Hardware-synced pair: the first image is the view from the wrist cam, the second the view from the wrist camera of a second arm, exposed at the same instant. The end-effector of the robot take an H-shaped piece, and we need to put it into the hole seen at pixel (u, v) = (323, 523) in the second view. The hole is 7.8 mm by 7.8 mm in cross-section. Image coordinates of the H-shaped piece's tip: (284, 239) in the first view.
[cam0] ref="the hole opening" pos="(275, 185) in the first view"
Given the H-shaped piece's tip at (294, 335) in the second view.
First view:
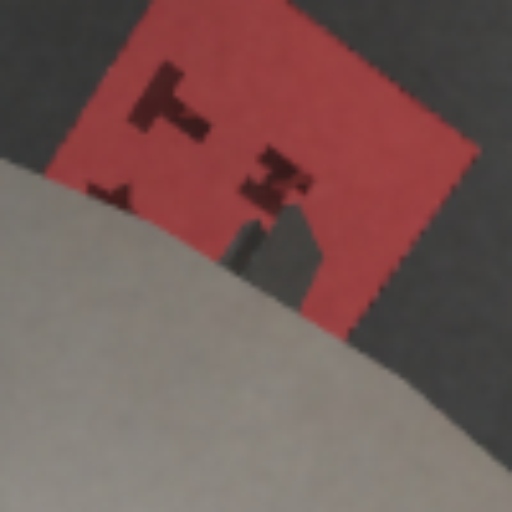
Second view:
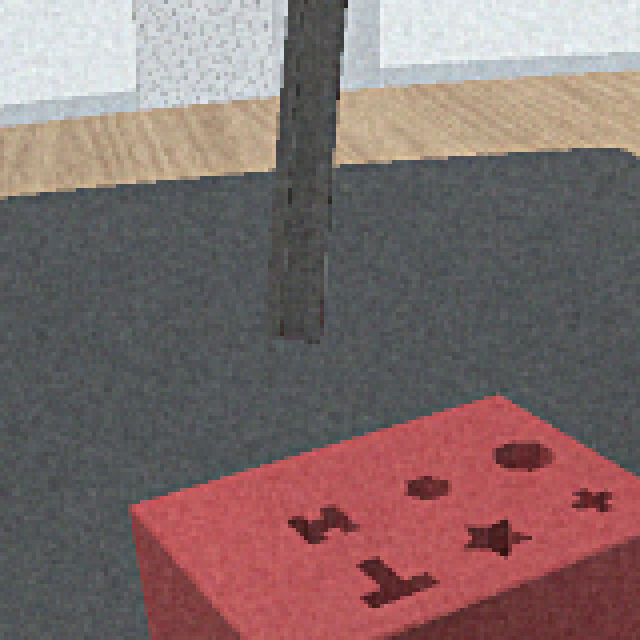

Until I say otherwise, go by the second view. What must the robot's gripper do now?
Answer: Swing the H-shaped piece's tail end 6° left and 11° to the near side, pivoting on its tip. Twist it 32° counterclockwise, as seen from its tail end. Move the H-shaped piece 2.2 mm right and 7.4 mm to the near side. Then slide it straight in.

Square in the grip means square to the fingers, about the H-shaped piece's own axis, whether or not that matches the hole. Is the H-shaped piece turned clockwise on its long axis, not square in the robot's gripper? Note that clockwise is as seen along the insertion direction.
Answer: no

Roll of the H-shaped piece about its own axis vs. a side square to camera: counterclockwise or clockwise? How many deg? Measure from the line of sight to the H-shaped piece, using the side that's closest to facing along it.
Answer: Unclear from this view: probably between 11° clockwise and 23° counterclockwise. A closer look or another angle would help.
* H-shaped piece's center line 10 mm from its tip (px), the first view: (269, 266)
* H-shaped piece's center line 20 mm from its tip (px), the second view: (303, 185)
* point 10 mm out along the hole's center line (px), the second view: (318, 458)
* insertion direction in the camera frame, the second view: [-0.02, 0.91, 0.40]
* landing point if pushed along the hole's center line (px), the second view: (305, 497)
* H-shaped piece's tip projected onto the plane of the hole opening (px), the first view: (315, 226)
